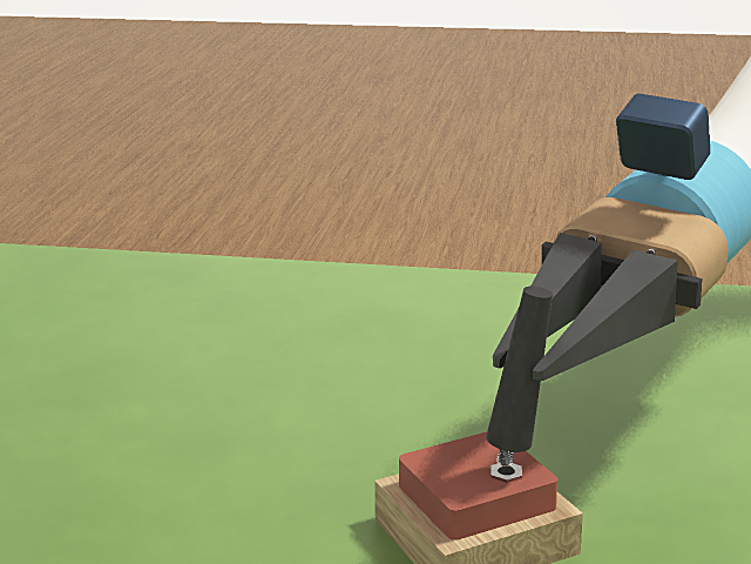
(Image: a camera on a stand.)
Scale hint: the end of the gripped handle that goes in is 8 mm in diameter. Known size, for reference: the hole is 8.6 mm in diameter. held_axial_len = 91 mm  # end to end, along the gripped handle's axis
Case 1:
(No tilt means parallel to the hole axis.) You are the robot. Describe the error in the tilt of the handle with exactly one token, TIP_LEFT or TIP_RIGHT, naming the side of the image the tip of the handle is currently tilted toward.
TIP_LEFT

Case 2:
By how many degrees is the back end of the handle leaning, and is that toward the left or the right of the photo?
8°, toward the right.

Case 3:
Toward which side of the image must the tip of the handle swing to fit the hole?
Right

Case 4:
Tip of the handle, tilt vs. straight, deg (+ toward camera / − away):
3°

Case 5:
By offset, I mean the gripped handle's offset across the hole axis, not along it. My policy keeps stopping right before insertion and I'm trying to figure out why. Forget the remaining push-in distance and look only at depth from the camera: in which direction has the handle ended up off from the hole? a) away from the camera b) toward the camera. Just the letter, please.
b

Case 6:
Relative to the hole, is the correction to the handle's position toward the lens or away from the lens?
Away from the lens

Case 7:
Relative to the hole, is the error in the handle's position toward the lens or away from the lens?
Toward the lens

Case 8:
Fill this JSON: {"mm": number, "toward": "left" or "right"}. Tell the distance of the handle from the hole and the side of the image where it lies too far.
{"mm": 1, "toward": "left"}
